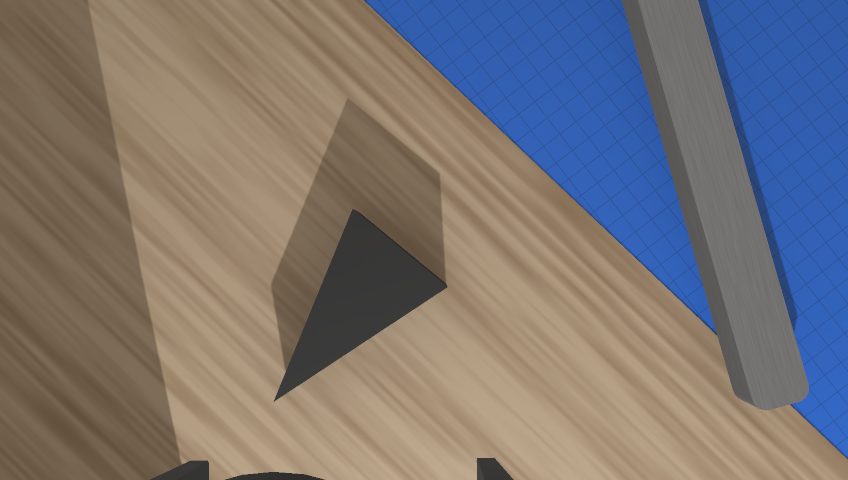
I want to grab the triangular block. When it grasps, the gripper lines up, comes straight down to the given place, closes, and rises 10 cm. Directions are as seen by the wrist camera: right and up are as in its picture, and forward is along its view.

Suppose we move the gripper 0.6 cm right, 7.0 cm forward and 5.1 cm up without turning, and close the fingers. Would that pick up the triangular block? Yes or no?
Yes

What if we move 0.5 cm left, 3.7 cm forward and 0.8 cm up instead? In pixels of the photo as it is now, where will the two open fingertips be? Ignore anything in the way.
(235, 407) and (450, 405)

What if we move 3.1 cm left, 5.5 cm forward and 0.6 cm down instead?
(182, 430) and (378, 428)
